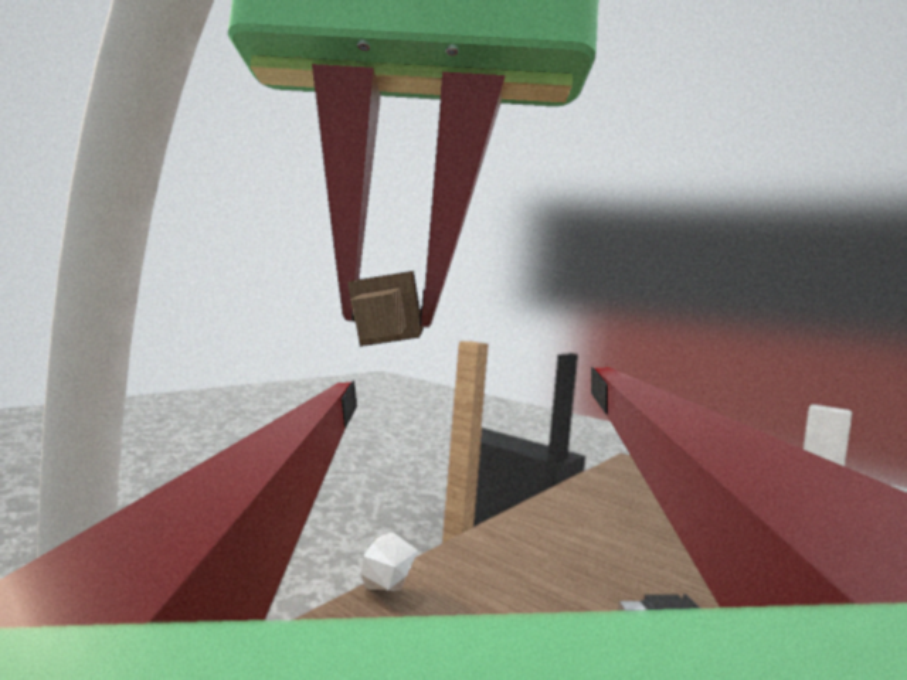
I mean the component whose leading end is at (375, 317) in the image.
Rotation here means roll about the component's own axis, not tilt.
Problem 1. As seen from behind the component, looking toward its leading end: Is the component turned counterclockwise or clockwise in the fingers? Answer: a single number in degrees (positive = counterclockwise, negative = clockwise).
-13
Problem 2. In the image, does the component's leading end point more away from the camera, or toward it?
Toward
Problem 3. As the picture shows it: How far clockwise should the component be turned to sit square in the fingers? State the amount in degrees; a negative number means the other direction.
13
